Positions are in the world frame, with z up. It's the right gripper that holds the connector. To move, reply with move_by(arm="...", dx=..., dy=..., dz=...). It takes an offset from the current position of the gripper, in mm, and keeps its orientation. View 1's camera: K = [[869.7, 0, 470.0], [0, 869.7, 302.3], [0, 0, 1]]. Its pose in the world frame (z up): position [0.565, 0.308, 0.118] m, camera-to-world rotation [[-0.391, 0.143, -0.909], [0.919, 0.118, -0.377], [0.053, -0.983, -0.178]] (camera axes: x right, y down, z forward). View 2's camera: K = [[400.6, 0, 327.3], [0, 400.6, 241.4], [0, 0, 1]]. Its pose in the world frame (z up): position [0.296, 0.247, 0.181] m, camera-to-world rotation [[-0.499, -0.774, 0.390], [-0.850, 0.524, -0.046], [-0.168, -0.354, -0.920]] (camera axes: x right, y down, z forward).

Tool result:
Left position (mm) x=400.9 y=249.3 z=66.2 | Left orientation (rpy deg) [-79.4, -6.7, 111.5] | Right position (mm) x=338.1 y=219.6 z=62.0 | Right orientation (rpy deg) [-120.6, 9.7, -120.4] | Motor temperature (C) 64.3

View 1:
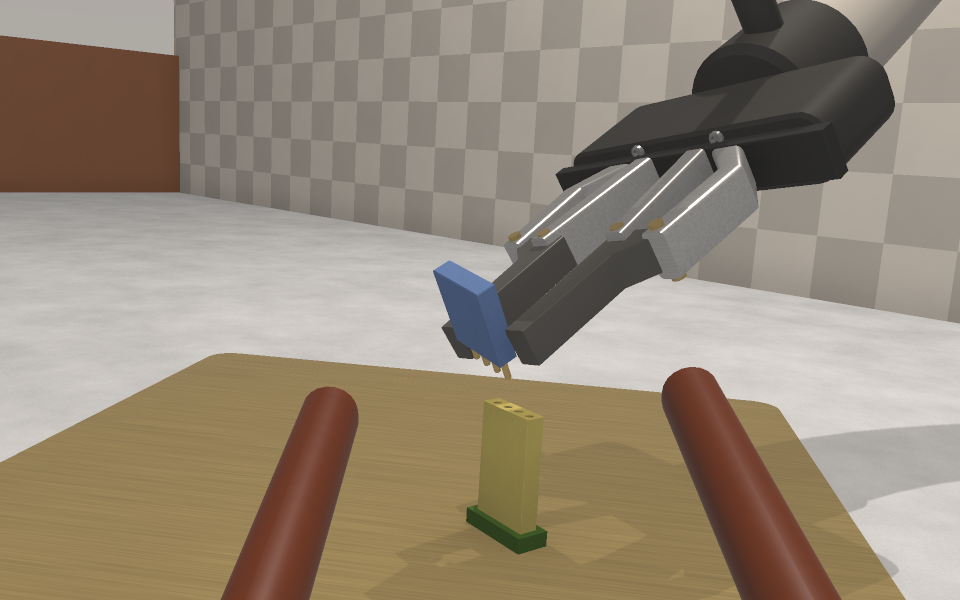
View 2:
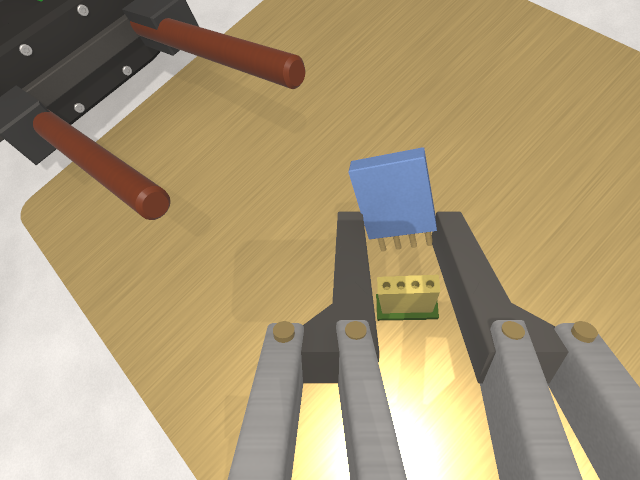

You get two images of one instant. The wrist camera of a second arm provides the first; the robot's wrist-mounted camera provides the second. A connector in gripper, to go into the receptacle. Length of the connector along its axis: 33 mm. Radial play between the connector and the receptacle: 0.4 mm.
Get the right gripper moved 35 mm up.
move_by(arm="right", dx=0.0, dy=0.0, dz=35.0)

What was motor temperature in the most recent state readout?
64.3 C

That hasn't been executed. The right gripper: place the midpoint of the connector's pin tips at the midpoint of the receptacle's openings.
move_by(arm="right", dx=-7.9, dy=4.5, dz=-14.0)
